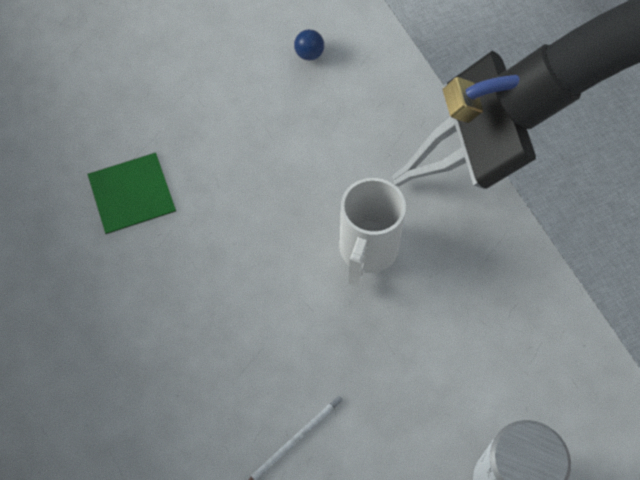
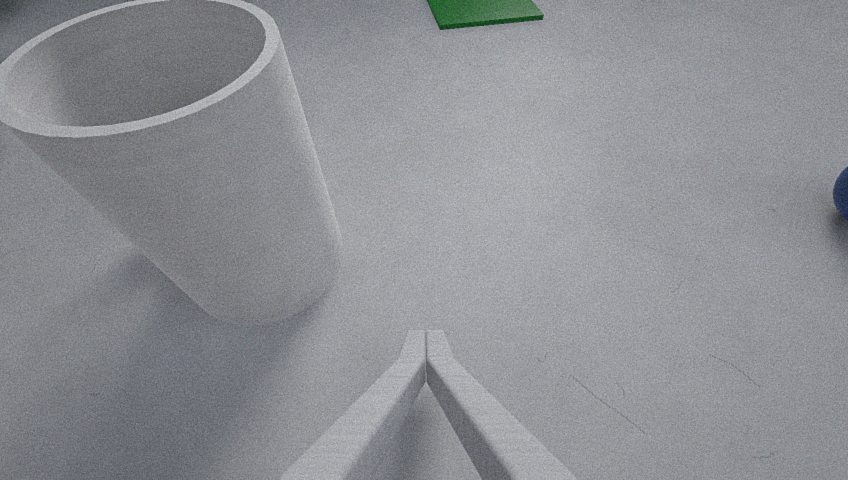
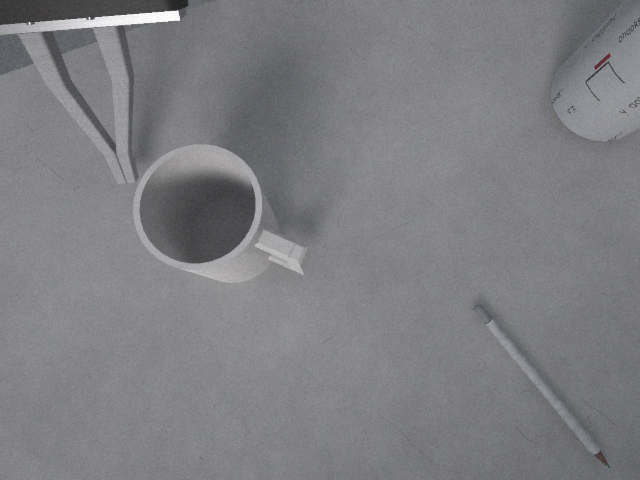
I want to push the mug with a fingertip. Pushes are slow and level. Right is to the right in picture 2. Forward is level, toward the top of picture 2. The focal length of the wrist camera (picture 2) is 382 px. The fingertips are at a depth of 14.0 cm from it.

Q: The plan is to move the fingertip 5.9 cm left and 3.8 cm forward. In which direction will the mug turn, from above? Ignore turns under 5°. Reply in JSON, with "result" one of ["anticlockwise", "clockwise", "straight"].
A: {"result": "straight"}

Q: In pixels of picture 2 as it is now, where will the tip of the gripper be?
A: (286, 256)

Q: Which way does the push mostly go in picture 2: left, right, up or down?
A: left

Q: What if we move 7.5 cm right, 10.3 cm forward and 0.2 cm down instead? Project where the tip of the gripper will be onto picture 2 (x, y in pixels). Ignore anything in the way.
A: (566, 154)

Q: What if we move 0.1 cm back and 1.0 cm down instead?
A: (425, 354)

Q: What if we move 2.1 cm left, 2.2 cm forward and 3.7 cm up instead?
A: (361, 233)
